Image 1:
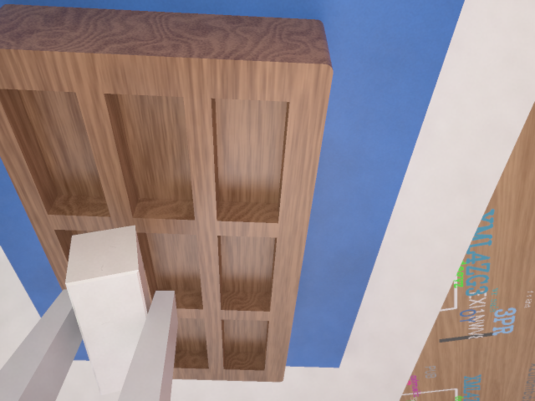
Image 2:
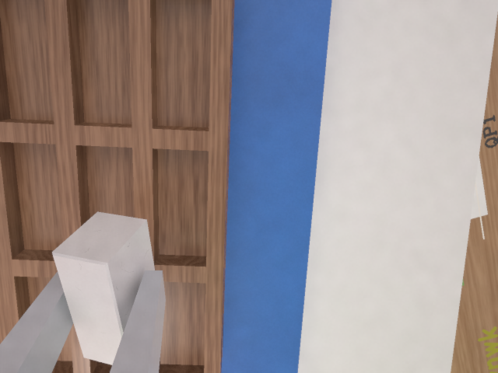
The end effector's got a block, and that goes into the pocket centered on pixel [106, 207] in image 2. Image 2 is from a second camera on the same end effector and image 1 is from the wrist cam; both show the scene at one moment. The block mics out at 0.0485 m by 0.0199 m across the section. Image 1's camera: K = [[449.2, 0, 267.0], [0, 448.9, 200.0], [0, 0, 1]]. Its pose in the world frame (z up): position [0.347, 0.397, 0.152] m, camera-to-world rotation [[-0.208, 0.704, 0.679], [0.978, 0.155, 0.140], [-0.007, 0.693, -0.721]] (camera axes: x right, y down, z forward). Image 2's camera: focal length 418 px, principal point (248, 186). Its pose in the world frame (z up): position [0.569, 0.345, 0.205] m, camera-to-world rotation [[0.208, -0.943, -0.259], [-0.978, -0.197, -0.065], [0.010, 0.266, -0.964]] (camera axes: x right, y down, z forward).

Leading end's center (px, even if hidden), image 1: (117, 285)
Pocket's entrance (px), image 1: (172, 274)
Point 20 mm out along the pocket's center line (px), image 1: (164, 317)
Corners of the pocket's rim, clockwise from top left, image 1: (136, 232), (196, 234), (203, 309), (153, 307)
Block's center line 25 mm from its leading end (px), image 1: (118, 336)
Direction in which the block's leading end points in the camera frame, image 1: [-0.28, -0.48, 0.83]
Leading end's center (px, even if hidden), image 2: (132, 267)
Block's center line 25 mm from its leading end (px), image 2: (94, 314)
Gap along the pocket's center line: 19 mm
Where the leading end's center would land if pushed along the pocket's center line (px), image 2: (144, 247)
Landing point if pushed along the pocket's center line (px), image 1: (129, 245)

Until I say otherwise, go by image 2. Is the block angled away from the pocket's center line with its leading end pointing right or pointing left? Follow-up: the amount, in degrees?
Right, 17°

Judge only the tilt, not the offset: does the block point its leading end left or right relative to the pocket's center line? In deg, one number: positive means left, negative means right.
-17

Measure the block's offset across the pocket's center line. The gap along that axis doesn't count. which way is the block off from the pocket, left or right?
right

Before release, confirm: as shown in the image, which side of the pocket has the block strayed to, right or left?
Right

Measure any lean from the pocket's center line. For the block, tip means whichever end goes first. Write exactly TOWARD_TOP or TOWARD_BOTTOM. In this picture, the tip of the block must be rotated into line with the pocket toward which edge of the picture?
TOWARD_BOTTOM

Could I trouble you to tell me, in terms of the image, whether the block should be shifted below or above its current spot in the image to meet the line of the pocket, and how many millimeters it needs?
Above, 18 mm

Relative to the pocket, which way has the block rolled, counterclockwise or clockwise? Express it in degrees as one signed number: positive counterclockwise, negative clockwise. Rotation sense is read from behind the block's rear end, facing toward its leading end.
2

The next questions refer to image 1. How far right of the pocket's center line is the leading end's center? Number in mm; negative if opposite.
-19

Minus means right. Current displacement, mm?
19 mm
